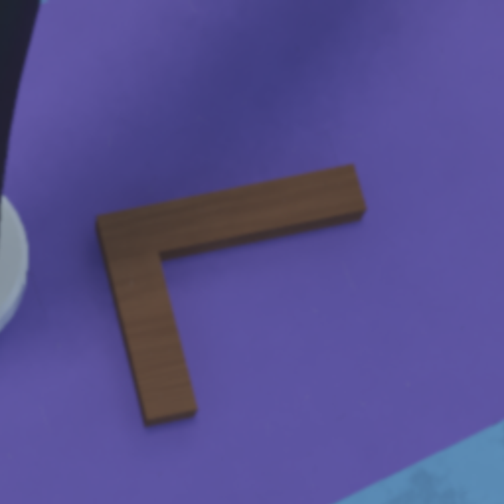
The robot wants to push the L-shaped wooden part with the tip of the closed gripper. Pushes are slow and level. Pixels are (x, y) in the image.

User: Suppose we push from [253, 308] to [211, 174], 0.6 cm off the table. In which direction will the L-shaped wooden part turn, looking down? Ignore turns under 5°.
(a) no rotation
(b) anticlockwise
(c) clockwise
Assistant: b
